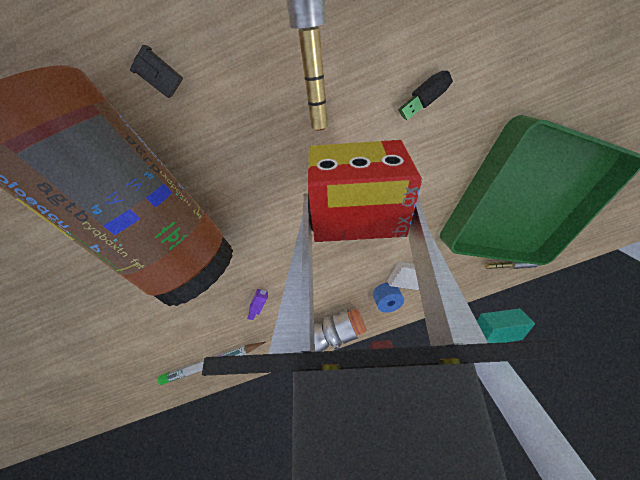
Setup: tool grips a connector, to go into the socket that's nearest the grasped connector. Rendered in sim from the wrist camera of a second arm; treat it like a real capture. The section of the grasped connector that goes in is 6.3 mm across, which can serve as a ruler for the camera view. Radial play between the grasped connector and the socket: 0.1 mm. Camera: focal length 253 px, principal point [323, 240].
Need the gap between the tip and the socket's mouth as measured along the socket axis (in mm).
16

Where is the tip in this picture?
[319, 128]

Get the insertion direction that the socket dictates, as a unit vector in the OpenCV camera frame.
[0.06, 0.69, 0.73]

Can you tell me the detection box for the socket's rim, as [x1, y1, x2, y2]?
[319, 160, 334, 168]

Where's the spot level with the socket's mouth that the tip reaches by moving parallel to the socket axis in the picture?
[322, 166]

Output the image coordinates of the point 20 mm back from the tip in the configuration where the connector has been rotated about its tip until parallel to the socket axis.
[315, 65]

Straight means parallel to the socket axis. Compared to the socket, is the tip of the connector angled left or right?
Right.

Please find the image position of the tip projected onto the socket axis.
[325, 126]

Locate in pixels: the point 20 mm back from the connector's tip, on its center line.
[312, 65]

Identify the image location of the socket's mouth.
[327, 164]

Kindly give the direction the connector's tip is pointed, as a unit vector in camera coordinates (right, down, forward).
[0.10, 0.69, 0.72]

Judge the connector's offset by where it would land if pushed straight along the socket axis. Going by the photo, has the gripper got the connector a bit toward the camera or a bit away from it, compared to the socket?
A bit toward the camera, 1 mm.

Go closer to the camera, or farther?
Farther.

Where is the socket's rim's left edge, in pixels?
[319, 164]

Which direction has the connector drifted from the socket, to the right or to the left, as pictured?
It has drifted to the left.

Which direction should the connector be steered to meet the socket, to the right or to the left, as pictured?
It should be steered to the right.
